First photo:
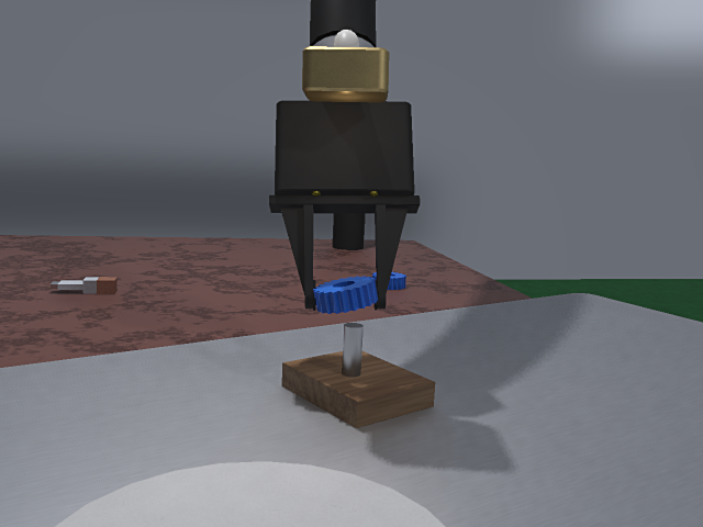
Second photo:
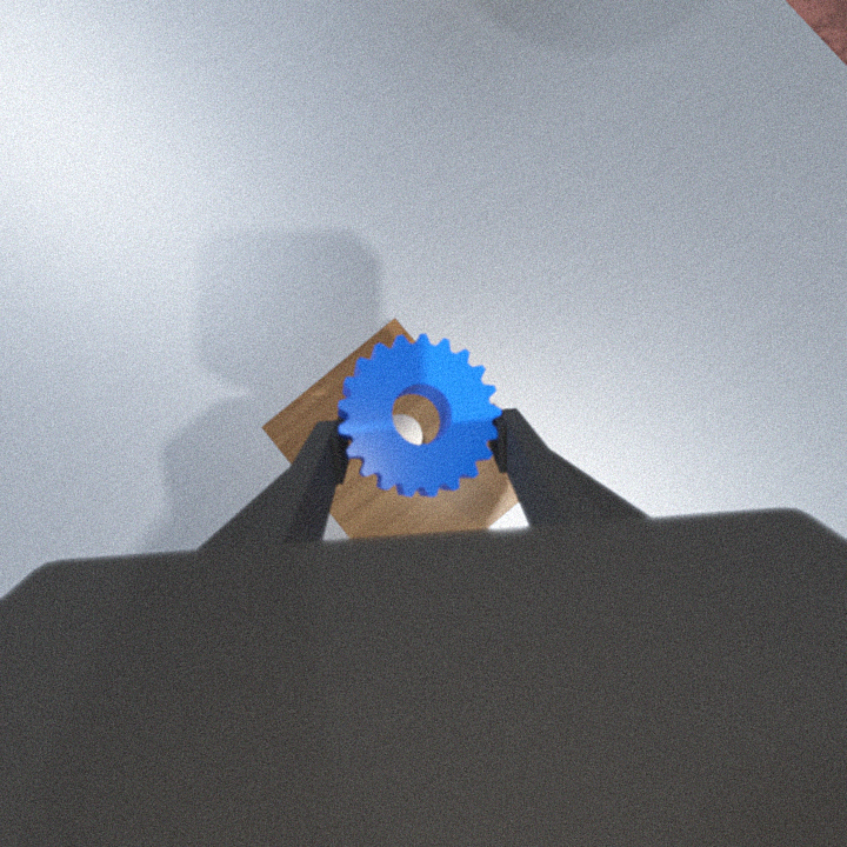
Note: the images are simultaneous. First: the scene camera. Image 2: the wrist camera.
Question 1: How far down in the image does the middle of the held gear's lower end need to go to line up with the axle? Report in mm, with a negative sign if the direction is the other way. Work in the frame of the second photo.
2
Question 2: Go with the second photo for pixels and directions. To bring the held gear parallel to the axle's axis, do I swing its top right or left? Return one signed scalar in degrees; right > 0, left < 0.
-13
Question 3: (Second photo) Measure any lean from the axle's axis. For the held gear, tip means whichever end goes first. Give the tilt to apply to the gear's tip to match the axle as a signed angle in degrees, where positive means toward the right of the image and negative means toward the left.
+13°
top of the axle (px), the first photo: (353, 325)
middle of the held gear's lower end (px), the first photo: (347, 304)
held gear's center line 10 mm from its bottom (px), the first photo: (344, 287)
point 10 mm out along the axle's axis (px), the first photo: (354, 308)
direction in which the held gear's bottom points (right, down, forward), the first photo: [0.17, 0.97, 0.18]
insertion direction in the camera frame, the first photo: [-0.05, 0.98, 0.18]
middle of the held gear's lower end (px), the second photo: (413, 421)
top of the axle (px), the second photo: (400, 435)
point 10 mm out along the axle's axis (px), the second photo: (396, 431)
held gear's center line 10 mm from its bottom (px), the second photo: (420, 415)
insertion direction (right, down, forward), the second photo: [0.03, 0.11, 0.99]
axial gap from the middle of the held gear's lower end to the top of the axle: 13 mm
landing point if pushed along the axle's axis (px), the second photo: (415, 426)
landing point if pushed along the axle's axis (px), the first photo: (346, 326)
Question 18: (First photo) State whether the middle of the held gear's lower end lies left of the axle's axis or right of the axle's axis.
left
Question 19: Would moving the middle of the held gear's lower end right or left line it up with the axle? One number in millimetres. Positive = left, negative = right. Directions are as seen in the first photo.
-4
